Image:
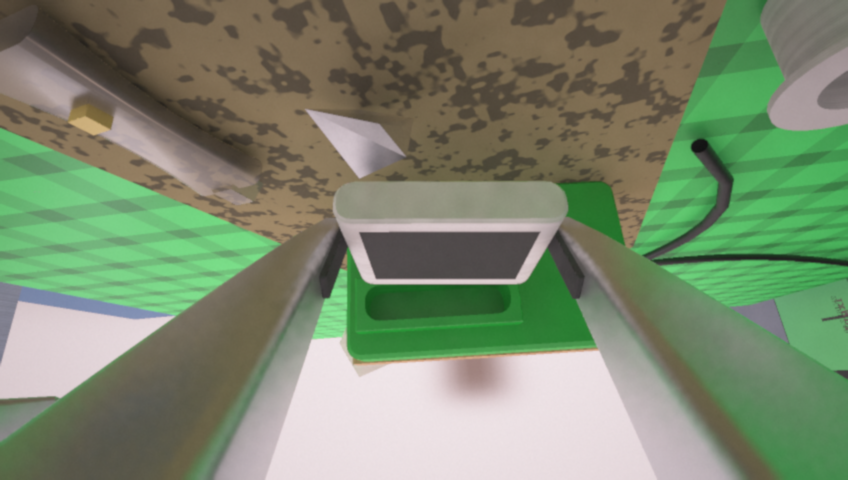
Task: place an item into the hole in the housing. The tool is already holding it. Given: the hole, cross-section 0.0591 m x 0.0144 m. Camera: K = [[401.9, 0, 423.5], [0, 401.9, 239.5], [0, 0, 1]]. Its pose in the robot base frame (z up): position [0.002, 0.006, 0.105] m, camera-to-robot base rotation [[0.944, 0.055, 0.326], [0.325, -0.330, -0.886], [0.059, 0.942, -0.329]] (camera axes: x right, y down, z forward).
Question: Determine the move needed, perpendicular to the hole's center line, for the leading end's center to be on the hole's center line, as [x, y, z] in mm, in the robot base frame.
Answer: [-1.9, -0.7, 4.9]
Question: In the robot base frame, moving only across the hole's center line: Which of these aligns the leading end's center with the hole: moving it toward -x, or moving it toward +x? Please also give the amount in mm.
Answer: 2 mm -x
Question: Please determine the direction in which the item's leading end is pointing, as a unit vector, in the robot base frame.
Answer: [0.33, -0.93, 0.12]
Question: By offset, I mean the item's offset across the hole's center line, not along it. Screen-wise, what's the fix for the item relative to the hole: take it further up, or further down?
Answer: Take it further down on the screen.
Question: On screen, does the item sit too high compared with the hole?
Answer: Yes
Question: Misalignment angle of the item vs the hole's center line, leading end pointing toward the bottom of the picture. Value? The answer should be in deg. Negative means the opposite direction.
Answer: 7
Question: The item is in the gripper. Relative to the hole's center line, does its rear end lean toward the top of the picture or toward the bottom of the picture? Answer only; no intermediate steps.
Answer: Up
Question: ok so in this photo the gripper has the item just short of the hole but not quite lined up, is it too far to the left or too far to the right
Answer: too far to the right
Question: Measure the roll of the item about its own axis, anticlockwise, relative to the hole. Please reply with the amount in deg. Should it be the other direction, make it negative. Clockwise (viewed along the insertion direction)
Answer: -4
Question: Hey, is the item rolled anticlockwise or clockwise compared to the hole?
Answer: Clockwise
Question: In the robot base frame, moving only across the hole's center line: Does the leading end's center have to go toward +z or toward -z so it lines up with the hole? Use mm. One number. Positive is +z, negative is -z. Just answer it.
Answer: 5
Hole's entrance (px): (437, 299)
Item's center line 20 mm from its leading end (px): (446, 242)
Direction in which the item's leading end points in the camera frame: [0.02, 0.44, 0.90]
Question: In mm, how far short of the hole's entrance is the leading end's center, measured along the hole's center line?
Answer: Can't tell exactly when looking along the axis: about 22 to 39 mm. A side view would help.
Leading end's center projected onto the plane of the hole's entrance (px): (441, 287)
